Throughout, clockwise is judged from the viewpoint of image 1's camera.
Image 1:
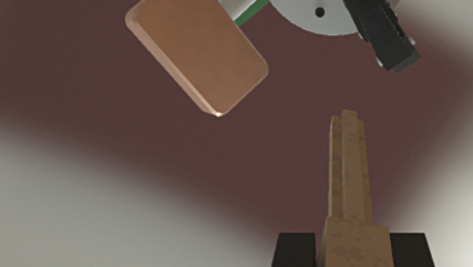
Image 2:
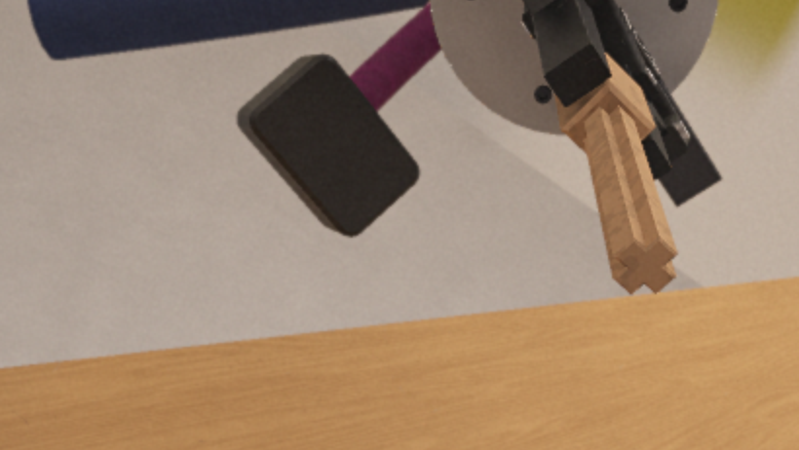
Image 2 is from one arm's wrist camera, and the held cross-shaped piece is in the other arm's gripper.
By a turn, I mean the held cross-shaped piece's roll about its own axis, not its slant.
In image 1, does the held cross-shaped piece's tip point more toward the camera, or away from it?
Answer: Away

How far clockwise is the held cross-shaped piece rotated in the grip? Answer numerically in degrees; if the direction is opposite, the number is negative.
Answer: 12
